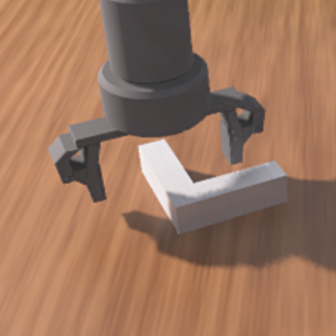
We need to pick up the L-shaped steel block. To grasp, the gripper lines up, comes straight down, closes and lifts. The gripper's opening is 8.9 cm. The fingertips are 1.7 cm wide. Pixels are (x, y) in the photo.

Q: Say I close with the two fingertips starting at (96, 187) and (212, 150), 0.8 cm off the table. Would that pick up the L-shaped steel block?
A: Yes
